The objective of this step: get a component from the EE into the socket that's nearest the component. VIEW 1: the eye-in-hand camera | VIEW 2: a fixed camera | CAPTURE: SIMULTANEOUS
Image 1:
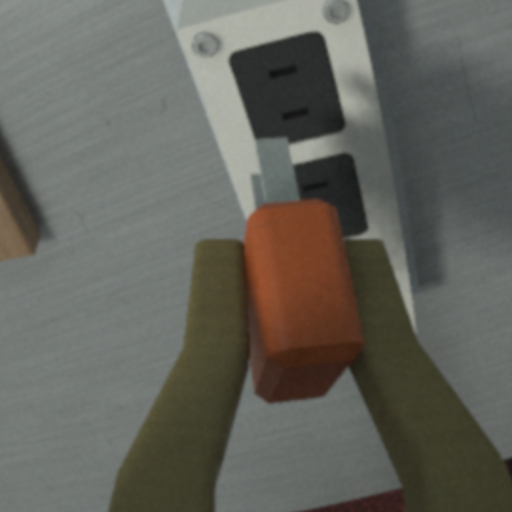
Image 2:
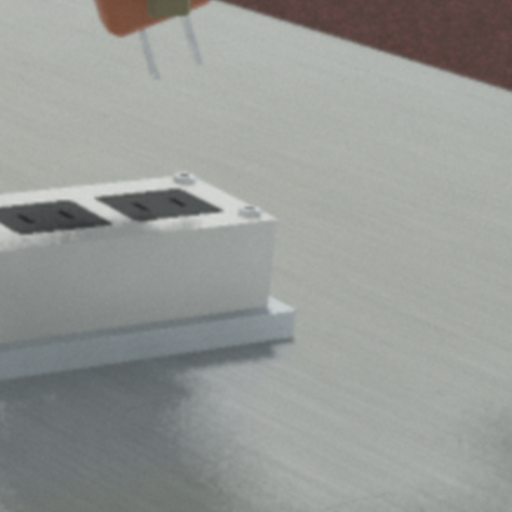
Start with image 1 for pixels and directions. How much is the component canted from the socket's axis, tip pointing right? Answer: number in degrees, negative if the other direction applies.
-4
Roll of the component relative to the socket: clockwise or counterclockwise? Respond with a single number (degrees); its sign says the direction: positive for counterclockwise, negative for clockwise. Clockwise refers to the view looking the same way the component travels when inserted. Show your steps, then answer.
Across its tip, its midline runs from (252, 158) to (282, 156)
Matched to the socket, that would run from (252, 160) to (282, 153)
So it's rolled about 18° clockwise
So: -18
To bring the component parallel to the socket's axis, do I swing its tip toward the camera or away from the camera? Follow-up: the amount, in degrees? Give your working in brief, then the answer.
Tip at (267, 157)
30 mm back along its center line: (291, 291)
If it were straight, that would be at (275, 253)
The difference has a component of 50.6 px away from the camera
At about 4.1 px/mm, that's 50.6 / 4.1 = 12.3 mm
Its tail end leans asin(12.3 / 30) = 24° that way, so its tip points toward the camera
So: away, 24 deg
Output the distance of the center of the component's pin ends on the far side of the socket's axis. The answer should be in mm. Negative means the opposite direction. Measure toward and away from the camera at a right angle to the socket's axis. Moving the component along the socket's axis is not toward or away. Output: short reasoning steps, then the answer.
Image 1: tip at (267, 157), socket at (289, 93)
Image 2: tip at (177, 70), socket at (158, 204)
Let g be the gap along the axis, d the offset away from image 1's camera, and s the offset to the right in image 1
s ≈ -6.7 mm
In image 1 it looks 12.3 mm out along the axis: 0.47 g + 0.88 d + 0.04 s = 12.3
In image 2 it looks 37.8 mm out along the axis: 0.96 g - 0.13 d - 0.26 s = 37.8
Solving: g = 36.8 mm, d = -5.4 mm
So: -5.4
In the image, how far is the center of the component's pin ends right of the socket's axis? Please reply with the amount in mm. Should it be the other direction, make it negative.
-6.7
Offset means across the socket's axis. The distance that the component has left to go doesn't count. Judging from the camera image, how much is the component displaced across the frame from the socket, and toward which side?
6.7 mm toward the left
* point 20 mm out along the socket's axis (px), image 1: (295, 133)
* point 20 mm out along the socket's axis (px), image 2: (164, 135)
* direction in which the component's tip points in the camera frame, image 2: [0.30, 0.83, 0.46]
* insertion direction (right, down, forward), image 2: [-0.07, 0.96, 0.28]
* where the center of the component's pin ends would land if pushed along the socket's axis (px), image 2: (165, 196)
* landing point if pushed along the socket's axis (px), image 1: (260, 78)
